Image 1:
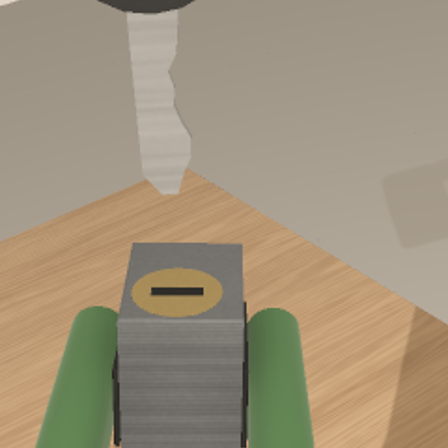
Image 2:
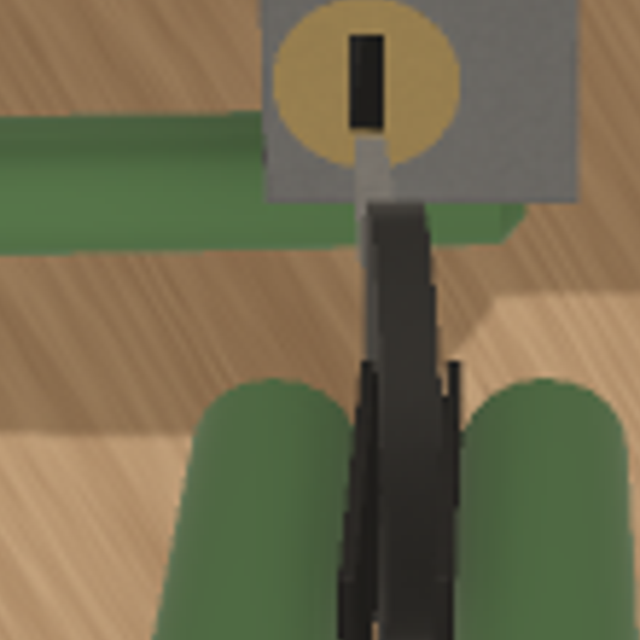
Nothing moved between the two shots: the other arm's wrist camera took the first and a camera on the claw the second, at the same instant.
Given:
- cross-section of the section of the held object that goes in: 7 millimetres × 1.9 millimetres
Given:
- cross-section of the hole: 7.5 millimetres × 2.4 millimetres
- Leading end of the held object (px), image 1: (170, 192)
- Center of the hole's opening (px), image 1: (177, 291)
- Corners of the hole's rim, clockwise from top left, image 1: (151, 287), (203, 287), (203, 296), (150, 295)
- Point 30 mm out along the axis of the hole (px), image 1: (176, 93)
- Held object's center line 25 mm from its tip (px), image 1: (154, 10)
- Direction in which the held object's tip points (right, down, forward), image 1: [0.06, 0.96, 0.29]
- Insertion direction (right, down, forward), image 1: [-0.03, 0.93, 0.38]
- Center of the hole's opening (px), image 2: (366, 83)
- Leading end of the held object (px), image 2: (368, 170)
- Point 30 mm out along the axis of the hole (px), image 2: (340, 293)
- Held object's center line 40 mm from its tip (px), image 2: (405, 455)
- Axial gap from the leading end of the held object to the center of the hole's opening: 15.3 mm
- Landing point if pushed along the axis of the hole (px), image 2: (379, 71)
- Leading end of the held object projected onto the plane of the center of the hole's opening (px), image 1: (171, 288)
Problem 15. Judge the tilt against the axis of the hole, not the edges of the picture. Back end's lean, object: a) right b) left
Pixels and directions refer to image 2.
a
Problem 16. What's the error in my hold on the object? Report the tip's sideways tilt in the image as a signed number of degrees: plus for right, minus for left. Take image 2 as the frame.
-5°
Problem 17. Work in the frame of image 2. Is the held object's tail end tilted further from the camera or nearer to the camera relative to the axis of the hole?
Nearer
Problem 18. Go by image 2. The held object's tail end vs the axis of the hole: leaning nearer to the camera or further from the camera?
Nearer
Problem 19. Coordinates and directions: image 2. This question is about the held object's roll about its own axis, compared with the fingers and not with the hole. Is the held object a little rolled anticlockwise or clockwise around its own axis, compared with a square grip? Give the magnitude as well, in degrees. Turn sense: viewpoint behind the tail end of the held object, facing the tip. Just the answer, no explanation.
0 degrees
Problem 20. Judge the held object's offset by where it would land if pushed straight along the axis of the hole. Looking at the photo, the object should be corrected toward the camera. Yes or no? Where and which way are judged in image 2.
No
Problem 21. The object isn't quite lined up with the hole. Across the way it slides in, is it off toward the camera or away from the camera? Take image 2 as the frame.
toward
